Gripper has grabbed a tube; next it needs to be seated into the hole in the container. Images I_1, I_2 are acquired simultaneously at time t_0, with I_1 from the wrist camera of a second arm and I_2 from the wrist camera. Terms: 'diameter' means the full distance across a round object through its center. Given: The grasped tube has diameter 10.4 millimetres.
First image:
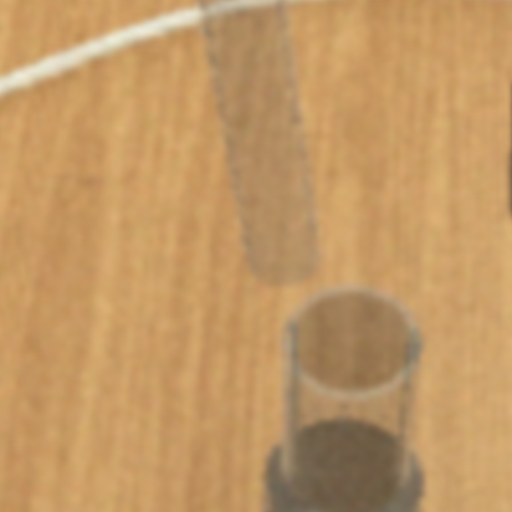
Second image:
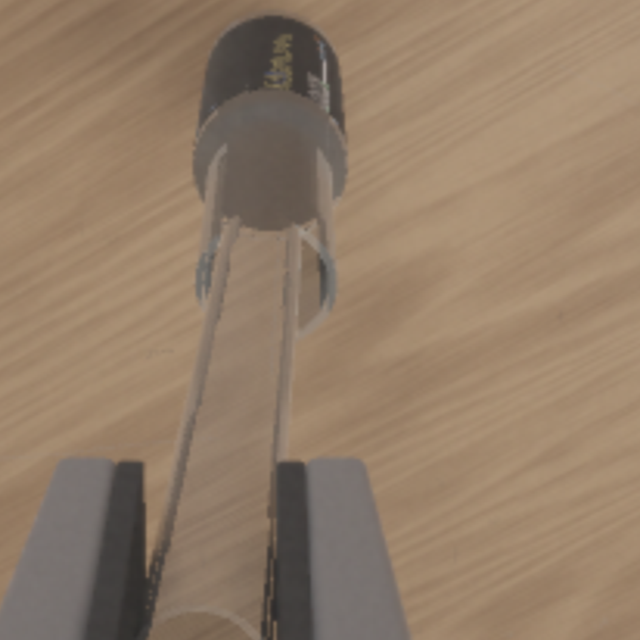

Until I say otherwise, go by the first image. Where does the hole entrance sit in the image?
[352, 340]
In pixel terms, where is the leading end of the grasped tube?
[284, 257]
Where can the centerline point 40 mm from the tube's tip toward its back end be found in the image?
[249, 49]
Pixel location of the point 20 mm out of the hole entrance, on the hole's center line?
[357, 253]
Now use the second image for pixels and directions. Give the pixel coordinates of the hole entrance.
[266, 283]
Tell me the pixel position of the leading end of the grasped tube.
[261, 247]
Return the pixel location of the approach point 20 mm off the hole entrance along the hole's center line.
[263, 365]
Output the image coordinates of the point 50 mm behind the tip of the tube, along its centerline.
[232, 446]
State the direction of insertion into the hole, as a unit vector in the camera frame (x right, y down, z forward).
[0.02, -0.30, 0.96]
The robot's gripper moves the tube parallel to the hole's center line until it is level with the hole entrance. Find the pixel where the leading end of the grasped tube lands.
[262, 207]
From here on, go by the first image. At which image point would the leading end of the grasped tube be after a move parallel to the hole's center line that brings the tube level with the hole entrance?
[283, 305]
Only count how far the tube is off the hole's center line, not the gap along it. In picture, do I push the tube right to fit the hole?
Yes
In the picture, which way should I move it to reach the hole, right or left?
right
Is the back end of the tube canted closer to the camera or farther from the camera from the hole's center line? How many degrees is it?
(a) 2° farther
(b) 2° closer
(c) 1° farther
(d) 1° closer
a
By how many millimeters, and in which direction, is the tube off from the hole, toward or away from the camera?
6 mm away from the camera
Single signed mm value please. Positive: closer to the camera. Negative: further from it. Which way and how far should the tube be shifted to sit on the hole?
6
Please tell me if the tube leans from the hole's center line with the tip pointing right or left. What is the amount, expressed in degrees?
right, 6°
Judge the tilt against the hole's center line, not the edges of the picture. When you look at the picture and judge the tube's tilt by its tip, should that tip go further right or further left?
The tip should go further left.
